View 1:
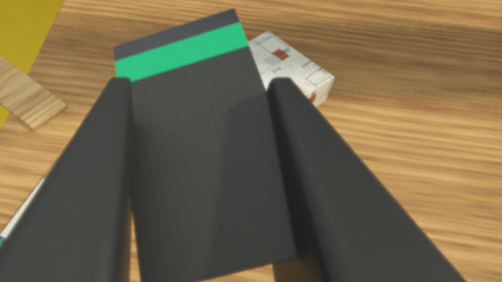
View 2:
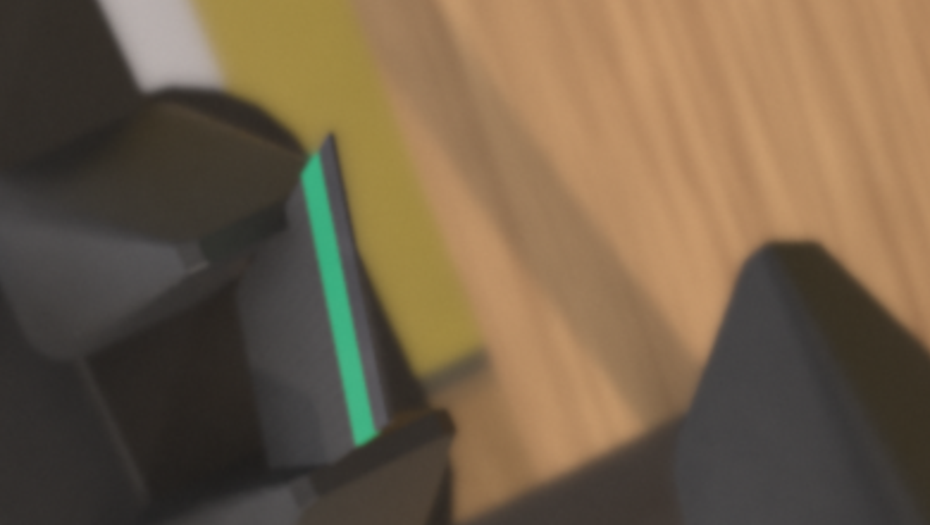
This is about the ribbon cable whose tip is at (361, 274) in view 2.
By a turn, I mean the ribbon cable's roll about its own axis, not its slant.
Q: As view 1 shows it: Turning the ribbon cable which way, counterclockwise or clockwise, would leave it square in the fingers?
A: clockwise

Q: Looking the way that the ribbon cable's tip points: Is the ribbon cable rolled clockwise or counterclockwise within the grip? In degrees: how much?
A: 16° counterclockwise

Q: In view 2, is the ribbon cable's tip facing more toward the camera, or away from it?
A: toward

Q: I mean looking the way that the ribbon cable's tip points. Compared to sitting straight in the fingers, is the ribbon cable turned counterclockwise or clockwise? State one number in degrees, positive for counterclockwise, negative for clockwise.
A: 16

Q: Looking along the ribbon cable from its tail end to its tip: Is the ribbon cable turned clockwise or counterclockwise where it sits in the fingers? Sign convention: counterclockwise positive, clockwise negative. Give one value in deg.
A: 16

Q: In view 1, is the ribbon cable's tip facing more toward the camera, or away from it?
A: away
